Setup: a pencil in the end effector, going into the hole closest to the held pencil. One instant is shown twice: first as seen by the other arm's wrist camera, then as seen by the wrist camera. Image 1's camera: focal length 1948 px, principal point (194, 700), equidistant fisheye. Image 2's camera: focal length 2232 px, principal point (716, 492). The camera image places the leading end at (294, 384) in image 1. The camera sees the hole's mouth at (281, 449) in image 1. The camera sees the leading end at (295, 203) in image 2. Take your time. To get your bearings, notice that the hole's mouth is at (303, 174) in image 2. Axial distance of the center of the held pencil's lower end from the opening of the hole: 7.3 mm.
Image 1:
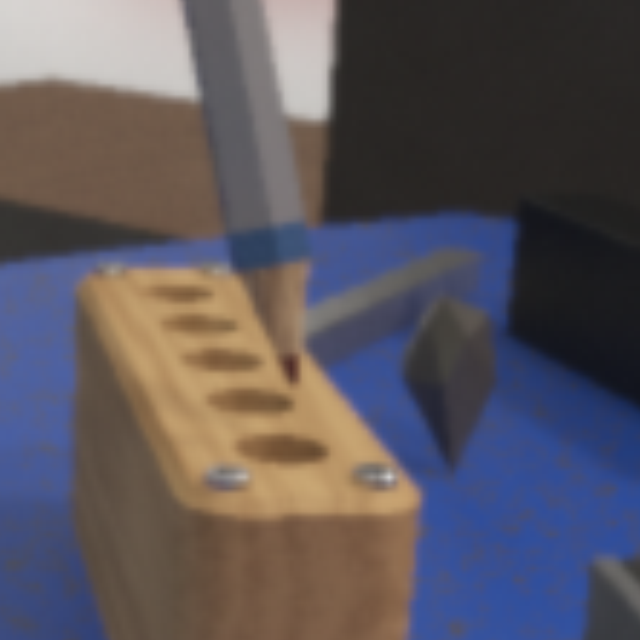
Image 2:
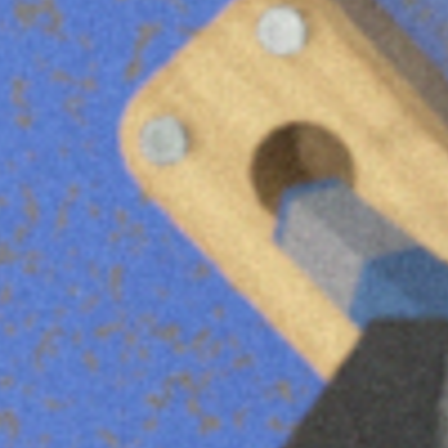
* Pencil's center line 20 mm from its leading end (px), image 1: (262, 213)

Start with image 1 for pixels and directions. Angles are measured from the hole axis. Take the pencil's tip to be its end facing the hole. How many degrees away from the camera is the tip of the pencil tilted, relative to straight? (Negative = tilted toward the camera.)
-10.8°

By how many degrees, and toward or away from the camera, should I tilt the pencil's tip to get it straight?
10.8 degrees, away from the camera.
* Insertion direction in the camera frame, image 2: [-0.05, -0.24, 0.97]
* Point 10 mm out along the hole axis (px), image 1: (287, 365)
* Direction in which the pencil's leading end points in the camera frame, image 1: [0.18, 0.95, 0.24]
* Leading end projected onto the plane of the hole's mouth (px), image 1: (290, 444)
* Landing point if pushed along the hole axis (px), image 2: (305, 195)
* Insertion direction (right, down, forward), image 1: [-0.04, 0.90, 0.44]
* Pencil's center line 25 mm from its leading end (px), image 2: (344, 247)
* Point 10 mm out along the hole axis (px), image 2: (289, 184)

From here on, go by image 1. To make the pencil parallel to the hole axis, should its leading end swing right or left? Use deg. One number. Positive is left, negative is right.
13.8

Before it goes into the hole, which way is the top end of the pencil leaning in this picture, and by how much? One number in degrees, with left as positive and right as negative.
13.8°

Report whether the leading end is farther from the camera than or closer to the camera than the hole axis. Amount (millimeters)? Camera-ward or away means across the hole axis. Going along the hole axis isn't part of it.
2 mm farther

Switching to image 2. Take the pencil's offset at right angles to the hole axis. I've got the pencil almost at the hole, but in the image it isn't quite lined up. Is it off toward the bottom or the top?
bottom

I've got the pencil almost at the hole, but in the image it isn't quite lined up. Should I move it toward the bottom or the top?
top
